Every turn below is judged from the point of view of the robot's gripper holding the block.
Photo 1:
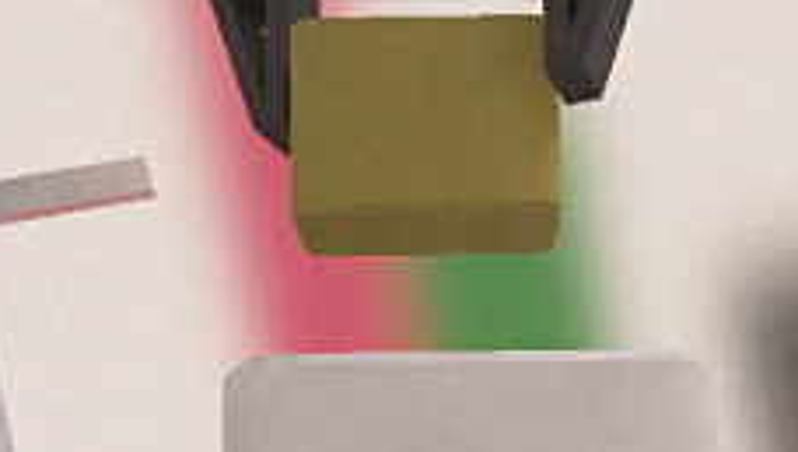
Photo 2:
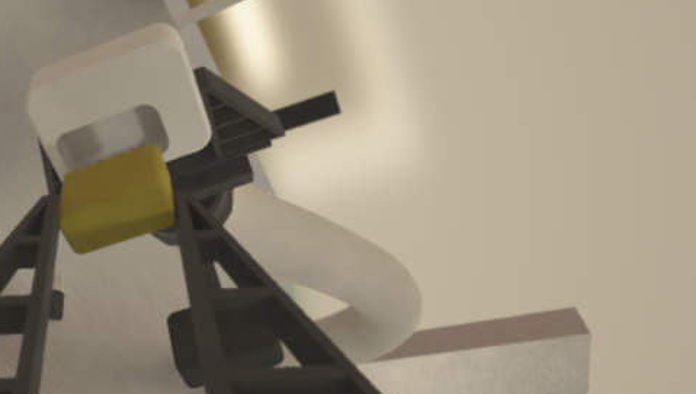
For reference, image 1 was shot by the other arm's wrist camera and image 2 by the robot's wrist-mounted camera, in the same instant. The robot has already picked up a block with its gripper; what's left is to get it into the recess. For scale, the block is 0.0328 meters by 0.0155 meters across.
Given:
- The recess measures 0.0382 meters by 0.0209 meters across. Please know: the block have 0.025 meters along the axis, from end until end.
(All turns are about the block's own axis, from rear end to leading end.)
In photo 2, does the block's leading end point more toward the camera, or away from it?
away
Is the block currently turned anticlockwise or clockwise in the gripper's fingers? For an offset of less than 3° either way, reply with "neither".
anticlockwise
